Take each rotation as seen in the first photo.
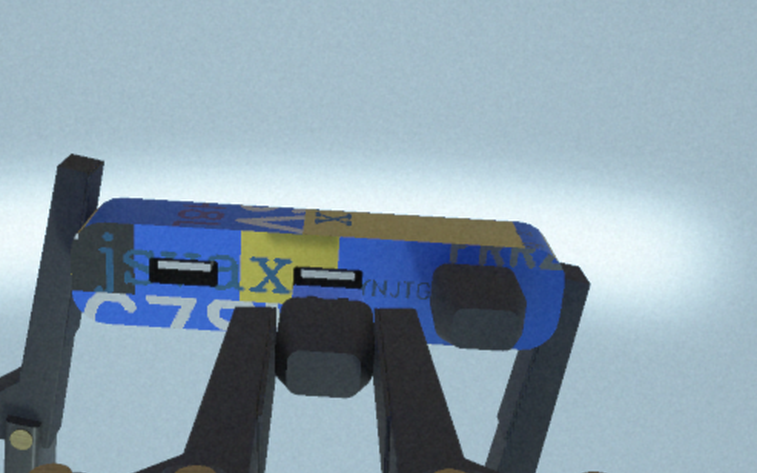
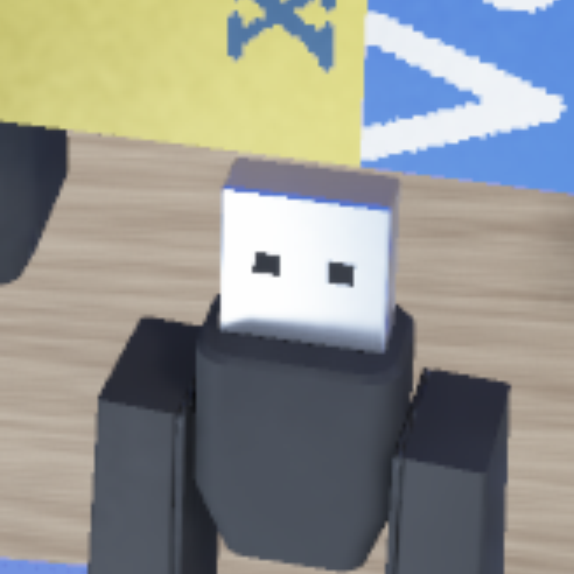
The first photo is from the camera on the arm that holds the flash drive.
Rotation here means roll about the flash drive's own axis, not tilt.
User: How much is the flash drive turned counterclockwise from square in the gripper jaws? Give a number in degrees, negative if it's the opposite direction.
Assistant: -2.7

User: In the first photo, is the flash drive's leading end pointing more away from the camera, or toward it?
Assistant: Away

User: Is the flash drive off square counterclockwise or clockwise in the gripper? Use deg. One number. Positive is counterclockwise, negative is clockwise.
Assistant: -2.7

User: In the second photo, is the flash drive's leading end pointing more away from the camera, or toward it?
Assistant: Toward
